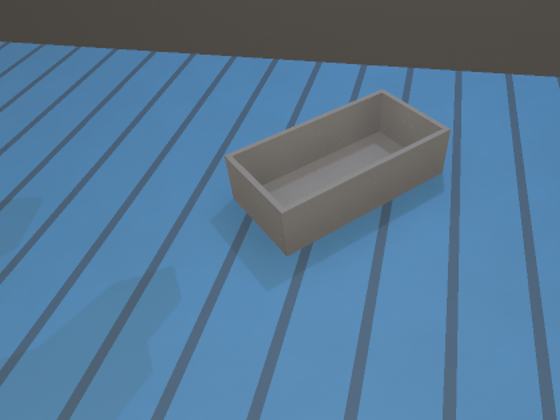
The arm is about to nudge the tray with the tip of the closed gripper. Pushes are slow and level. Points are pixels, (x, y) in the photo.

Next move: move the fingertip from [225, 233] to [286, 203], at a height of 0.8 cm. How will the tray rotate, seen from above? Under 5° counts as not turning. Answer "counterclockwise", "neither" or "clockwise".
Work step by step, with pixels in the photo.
In the photo, it goes mostly right.
The center of mass is at [339, 170]. Projected to the push's height, it's at [339, 177].
The push's line passes through the center of mass.
Pushing right, through the center of mass, slides it with almost no turn.
Answer: neither
